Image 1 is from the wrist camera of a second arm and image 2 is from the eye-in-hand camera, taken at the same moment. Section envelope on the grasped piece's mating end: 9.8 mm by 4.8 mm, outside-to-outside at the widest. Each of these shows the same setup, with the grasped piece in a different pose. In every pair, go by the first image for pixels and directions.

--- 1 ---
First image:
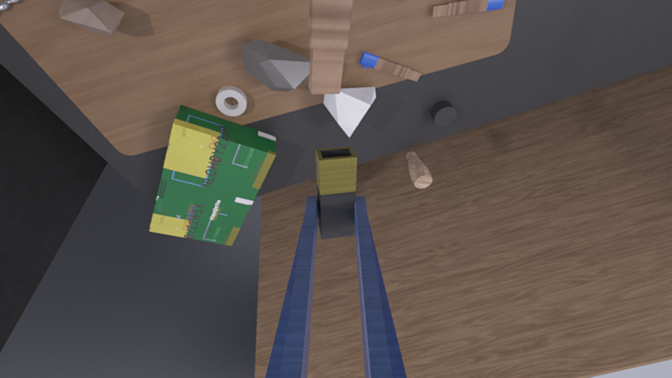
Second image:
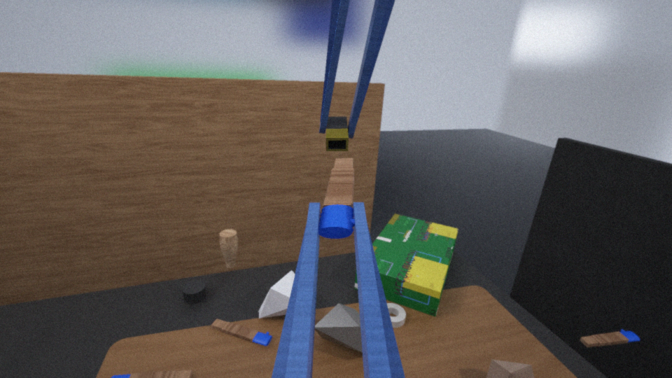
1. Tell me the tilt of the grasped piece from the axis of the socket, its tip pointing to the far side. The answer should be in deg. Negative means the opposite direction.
4
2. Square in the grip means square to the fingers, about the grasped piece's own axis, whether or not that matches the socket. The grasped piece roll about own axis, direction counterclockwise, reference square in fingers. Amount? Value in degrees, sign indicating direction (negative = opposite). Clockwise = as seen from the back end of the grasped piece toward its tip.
2
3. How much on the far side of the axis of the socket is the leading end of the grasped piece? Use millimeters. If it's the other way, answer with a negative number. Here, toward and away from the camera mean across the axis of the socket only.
-1
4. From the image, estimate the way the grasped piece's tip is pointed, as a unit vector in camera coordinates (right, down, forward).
[-0.09, 0.79, 0.61]

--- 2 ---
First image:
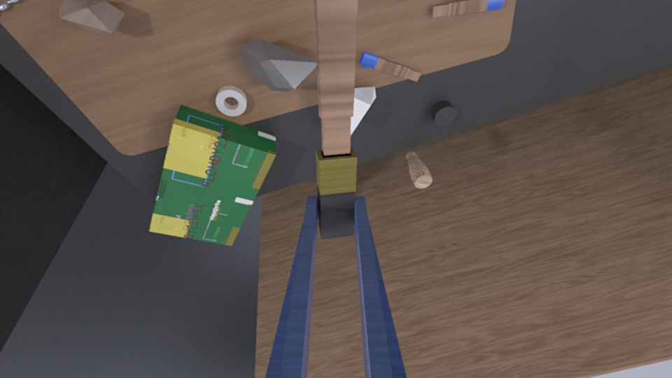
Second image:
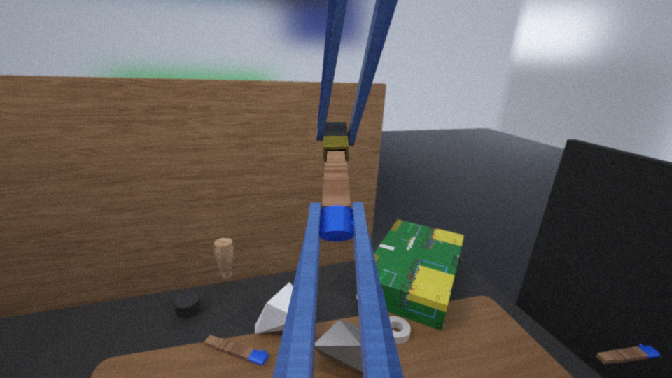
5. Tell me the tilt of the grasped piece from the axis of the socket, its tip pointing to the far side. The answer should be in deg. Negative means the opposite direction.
0
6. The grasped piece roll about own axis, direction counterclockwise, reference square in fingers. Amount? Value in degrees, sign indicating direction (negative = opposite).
0
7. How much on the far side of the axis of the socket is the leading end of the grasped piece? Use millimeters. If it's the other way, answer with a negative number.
0
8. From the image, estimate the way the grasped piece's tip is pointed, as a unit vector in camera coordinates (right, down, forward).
[0.00, 0.83, 0.56]

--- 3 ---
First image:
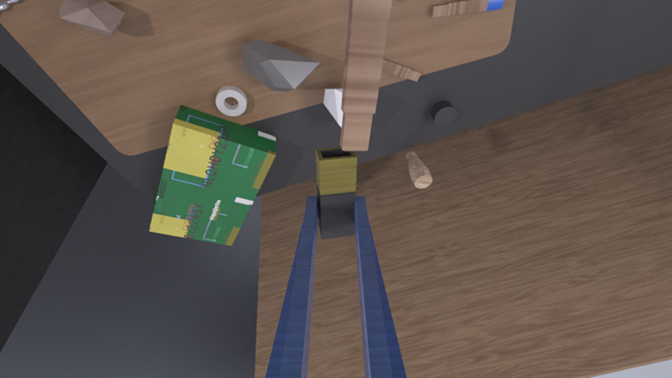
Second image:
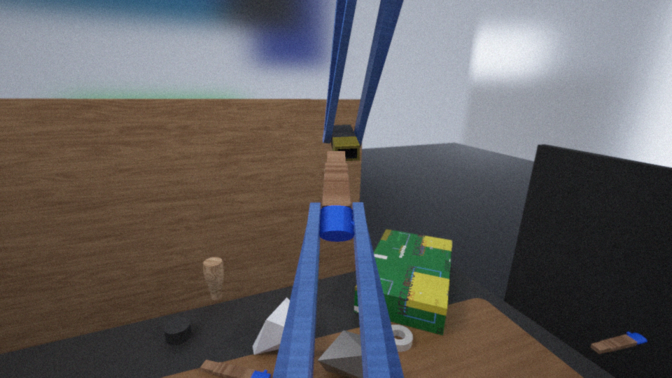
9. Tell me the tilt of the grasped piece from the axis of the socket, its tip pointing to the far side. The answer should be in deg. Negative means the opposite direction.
-5
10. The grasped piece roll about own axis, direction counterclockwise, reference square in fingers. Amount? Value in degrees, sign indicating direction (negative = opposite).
-2
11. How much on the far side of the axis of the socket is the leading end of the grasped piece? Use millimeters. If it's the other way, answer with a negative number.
1
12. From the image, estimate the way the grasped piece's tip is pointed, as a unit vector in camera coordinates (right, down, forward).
[-0.08, 0.87, 0.49]

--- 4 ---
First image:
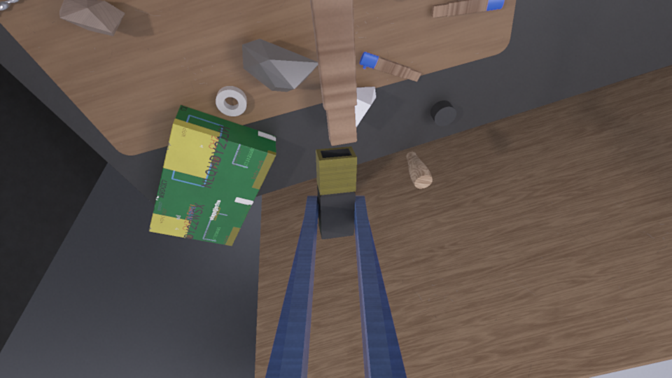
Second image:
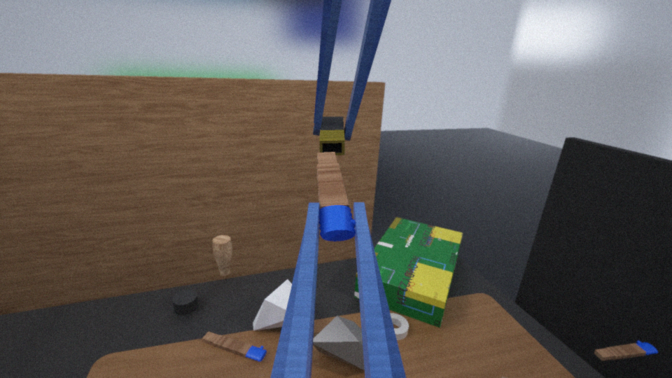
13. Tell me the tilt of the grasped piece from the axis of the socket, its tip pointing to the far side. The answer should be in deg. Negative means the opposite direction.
2
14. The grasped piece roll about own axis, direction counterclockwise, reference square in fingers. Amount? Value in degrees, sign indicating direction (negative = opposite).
0
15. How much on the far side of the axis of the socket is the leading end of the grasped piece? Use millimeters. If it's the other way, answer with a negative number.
4
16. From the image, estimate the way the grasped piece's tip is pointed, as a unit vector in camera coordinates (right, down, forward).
[0.09, 0.81, 0.58]

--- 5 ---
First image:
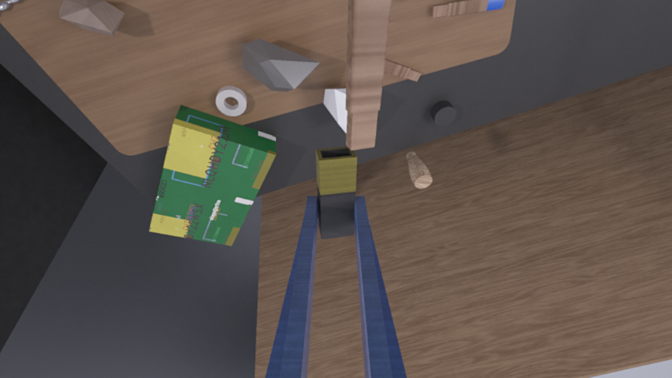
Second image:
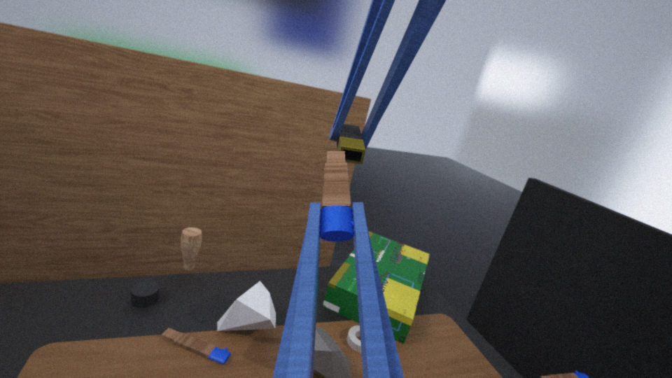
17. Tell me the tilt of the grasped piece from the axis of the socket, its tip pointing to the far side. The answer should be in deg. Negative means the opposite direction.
-2
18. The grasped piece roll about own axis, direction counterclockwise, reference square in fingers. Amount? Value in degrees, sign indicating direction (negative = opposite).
0
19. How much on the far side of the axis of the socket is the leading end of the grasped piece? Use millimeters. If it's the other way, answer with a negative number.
2
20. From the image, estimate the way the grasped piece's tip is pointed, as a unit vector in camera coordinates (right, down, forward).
[-0.02, 0.85, 0.53]

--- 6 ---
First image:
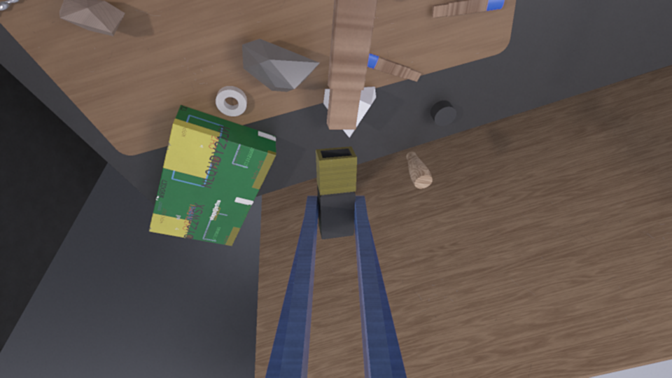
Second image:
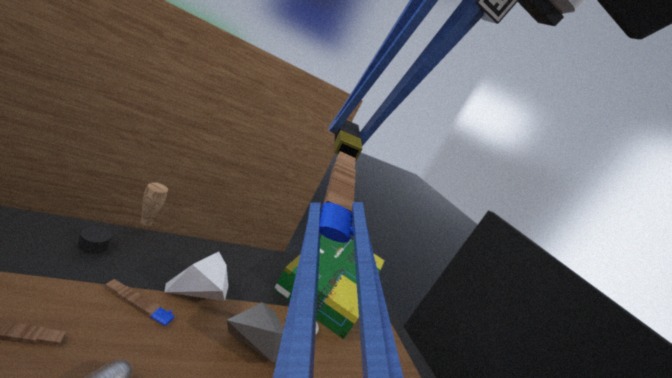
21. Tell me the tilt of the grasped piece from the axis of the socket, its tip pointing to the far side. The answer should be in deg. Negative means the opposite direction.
-2
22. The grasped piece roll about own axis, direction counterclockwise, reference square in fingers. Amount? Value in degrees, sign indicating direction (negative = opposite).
-25
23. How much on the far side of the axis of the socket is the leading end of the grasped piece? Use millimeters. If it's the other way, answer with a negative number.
0
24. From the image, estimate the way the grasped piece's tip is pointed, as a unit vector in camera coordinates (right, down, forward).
[-0.10, 0.84, 0.53]
